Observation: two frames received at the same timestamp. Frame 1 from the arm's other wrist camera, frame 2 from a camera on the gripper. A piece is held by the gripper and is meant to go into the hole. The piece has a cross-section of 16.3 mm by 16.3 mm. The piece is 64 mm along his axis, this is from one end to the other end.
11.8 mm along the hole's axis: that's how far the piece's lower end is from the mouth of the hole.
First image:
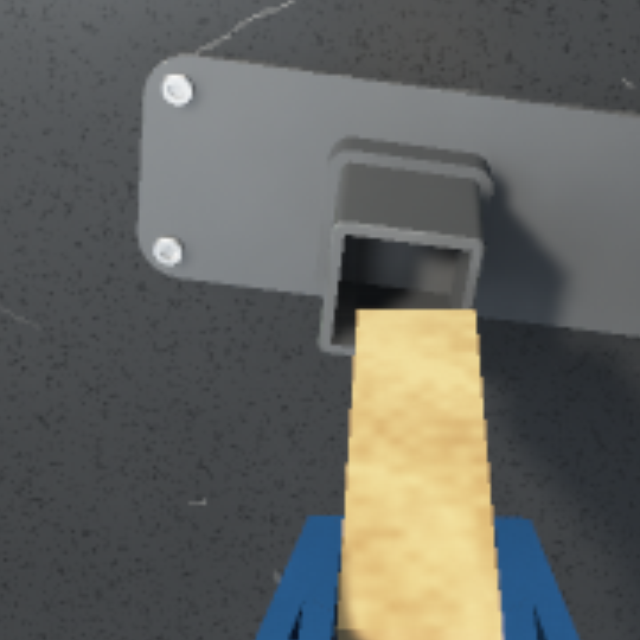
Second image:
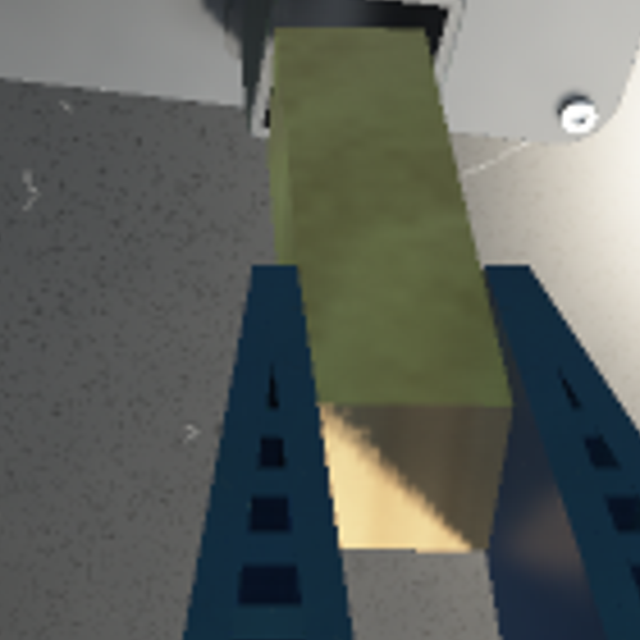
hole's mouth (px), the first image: [399, 298]
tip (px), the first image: [416, 360]
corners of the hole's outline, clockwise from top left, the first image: [344, 234], [472, 251], [452, 359], [330, 344]
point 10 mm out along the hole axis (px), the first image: [398, 332]
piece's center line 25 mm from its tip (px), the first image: [416, 464]
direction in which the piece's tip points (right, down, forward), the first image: [-0.01, -0.52, 0.85]
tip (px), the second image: [343, 94]
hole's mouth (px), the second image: [354, 68]
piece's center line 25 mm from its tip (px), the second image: [363, 219]
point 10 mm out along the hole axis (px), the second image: [362, 112]
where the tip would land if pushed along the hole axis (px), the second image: [335, 42]
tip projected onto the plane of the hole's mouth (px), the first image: [416, 318]
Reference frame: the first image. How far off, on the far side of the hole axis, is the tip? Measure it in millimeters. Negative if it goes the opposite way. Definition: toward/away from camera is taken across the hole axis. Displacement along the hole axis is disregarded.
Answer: 3
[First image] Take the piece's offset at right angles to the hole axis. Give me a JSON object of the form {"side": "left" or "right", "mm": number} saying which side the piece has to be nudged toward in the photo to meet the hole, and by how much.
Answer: {"side": "left", "mm": 3}
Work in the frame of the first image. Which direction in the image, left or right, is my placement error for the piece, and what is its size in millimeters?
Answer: Right, 3 mm
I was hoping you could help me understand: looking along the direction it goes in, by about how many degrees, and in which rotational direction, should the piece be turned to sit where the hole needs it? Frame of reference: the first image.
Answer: 8° clockwise
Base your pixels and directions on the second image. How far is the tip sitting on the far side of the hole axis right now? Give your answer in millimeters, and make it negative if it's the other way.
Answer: -4
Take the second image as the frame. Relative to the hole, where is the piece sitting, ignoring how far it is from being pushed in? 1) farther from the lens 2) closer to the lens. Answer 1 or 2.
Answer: 2
